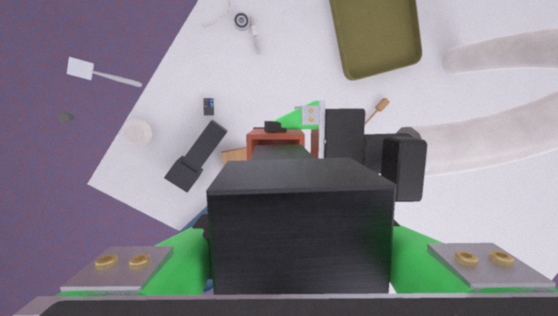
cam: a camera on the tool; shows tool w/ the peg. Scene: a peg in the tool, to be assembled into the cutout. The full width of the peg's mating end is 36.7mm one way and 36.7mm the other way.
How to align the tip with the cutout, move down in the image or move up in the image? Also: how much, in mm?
0.7 mm down
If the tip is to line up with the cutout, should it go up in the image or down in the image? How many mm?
0.7 mm down
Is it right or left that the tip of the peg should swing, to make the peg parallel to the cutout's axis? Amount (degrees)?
4° right
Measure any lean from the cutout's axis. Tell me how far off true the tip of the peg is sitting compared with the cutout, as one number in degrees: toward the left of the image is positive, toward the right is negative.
4°
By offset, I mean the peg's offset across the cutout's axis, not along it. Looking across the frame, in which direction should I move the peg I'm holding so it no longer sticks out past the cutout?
To the left.
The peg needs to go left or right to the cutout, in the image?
Left
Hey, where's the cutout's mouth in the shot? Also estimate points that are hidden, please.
(275, 163)
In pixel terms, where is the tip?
(278, 167)
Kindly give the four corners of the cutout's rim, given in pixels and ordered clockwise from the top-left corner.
(251, 139), (299, 139), (299, 186), (252, 186)
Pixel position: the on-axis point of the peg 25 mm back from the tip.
(280, 175)
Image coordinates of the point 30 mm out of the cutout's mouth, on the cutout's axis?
(274, 171)
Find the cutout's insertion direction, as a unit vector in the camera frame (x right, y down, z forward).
[0.01, -0.18, 0.98]
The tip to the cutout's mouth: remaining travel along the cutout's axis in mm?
Unclear when looking along the axis: probably 8 to 32 mm. A look from the side would help.
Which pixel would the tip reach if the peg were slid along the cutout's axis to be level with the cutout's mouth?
(279, 162)
